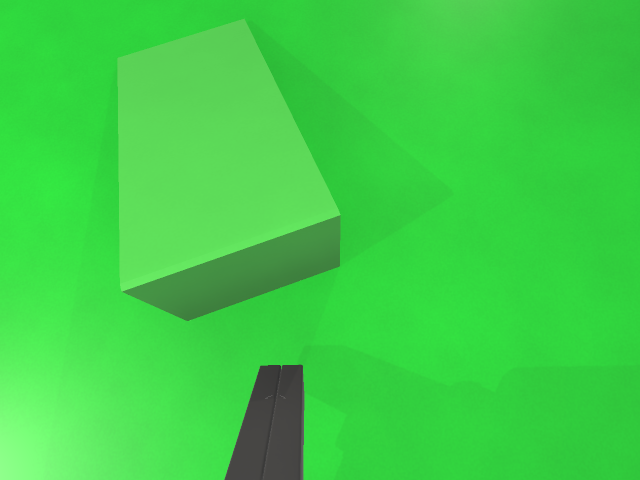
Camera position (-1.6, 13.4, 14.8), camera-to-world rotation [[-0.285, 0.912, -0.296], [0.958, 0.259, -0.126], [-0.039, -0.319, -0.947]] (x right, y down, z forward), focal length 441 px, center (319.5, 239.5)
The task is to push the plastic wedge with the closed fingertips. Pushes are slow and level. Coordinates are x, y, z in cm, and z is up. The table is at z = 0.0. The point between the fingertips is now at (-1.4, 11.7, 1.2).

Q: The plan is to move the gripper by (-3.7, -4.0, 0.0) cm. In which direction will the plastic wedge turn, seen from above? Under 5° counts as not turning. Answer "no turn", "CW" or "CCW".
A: CW

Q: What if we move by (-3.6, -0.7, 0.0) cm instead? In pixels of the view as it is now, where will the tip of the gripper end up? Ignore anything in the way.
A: (297, 263)

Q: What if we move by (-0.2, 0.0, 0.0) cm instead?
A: (284, 375)

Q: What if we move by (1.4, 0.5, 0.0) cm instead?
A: (283, 437)

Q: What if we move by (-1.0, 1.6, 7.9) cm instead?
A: (348, 328)

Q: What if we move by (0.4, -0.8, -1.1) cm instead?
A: (259, 387)
